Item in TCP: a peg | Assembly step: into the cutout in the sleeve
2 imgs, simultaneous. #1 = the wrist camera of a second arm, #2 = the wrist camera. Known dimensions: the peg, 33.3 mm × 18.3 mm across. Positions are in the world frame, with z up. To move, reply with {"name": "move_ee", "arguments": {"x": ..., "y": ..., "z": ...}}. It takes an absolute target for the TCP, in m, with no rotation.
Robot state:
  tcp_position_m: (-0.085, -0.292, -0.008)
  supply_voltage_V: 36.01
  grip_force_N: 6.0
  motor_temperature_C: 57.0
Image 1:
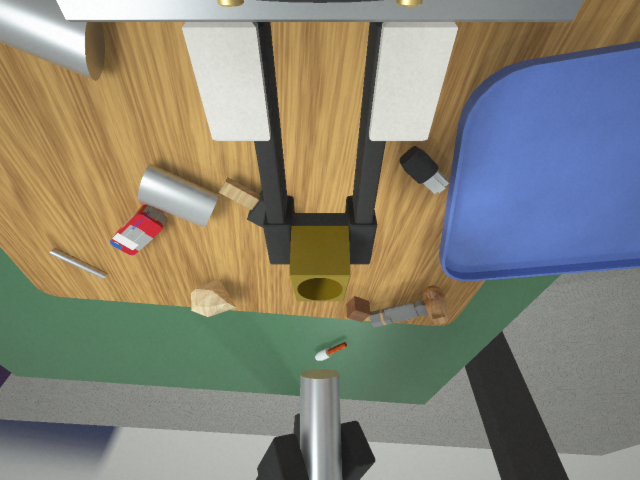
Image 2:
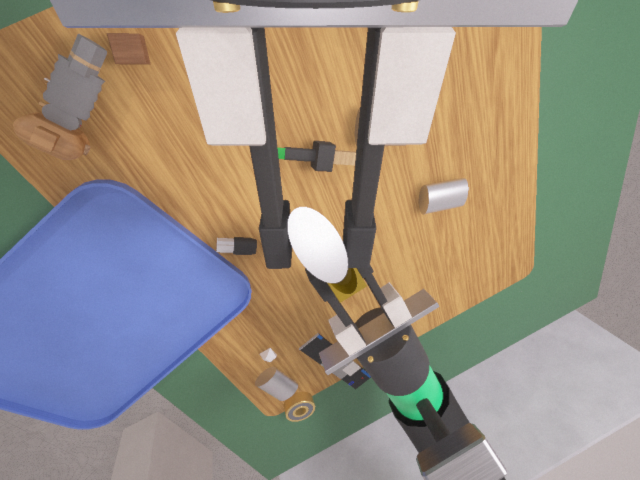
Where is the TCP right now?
(-0.085, -0.292, -0.008)
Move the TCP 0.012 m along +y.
{"name": "move_ee", "arguments": {"x": -0.085, "y": -0.280, "z": -0.008}}
